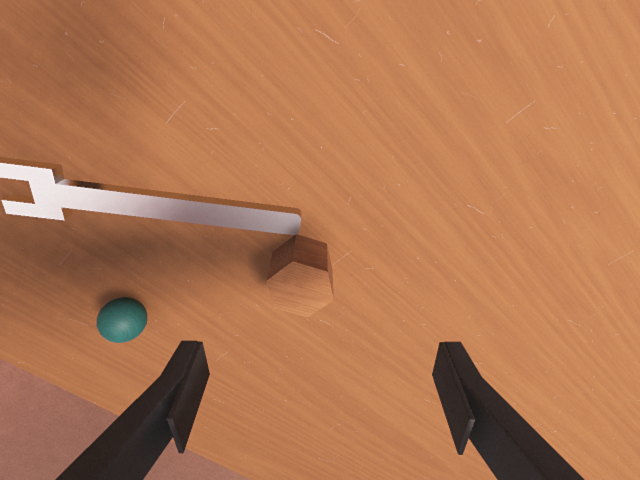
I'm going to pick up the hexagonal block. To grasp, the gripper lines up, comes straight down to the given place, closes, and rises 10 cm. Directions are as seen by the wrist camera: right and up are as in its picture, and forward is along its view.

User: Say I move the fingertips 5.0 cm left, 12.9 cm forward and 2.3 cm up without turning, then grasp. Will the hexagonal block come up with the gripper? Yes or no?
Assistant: No

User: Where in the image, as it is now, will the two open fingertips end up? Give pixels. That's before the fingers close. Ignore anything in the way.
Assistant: (196, 274) and (320, 275)

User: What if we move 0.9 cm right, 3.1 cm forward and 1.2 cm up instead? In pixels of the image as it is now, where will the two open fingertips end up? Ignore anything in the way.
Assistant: (243, 314) and (433, 314)

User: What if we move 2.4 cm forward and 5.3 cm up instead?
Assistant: (222, 235) and (419, 236)

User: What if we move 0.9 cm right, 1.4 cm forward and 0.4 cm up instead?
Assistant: (235, 339) and (445, 340)

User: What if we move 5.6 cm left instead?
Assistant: (76, 357) and (305, 358)
